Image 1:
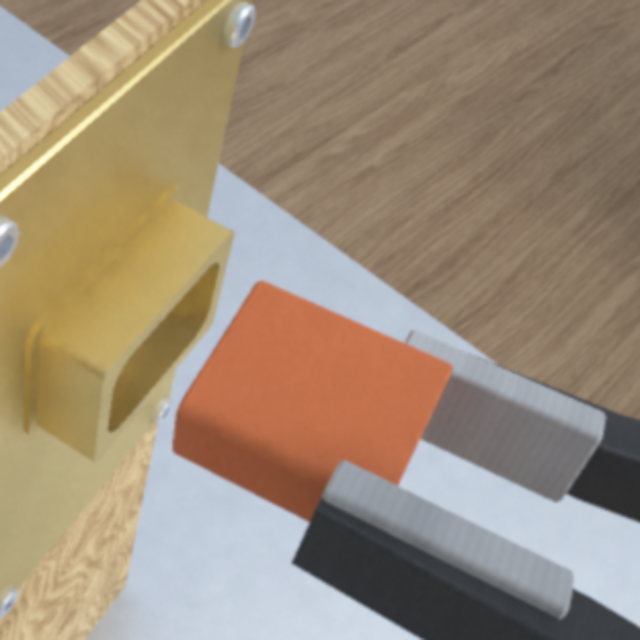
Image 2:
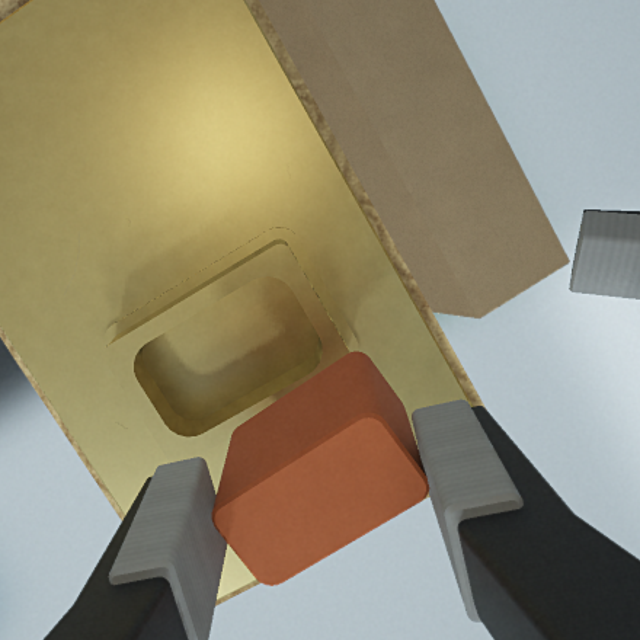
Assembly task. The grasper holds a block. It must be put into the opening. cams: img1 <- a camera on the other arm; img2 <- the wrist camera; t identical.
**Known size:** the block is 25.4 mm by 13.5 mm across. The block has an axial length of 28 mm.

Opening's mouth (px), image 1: [164, 347]
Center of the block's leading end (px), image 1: [215, 364]
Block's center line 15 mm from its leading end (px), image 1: [315, 412]
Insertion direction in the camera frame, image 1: [-0.82, -0.48, 0.31]
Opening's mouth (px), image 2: [226, 359]
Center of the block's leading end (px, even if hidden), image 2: [316, 424]
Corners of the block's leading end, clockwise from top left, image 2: [229, 434], [359, 348], [406, 413], [276, 494]
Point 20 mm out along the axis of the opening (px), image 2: [220, 388]
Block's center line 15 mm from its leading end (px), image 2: [316, 462]
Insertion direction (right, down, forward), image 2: [0.09, -0.24, 0.97]
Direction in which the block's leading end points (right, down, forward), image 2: [0.14, -0.30, 0.94]
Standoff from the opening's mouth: 12 mm
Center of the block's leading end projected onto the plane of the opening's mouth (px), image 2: [311, 403]
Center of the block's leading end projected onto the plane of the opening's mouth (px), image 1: [144, 323]
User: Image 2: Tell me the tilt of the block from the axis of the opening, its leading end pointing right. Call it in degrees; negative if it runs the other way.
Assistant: 3.1
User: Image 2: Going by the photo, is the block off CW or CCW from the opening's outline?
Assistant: It's off 5.7° CCW.
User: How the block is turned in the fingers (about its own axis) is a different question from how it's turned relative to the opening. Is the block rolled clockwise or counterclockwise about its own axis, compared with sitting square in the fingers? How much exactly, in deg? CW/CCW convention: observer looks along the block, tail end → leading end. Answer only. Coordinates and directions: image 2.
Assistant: 21.3° counterclockwise
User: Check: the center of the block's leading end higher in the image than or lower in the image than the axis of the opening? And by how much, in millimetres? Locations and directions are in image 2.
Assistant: 8 mm lower
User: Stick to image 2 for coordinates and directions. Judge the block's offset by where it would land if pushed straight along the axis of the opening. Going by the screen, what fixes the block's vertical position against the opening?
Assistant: Bring it higher
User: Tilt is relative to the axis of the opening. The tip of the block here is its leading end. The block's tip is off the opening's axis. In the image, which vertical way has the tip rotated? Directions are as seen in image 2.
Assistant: Up
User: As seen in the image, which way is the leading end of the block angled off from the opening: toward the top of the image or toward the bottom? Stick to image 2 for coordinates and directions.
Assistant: top
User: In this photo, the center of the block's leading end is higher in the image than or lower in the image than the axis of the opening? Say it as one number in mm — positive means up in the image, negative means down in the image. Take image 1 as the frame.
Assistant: 1
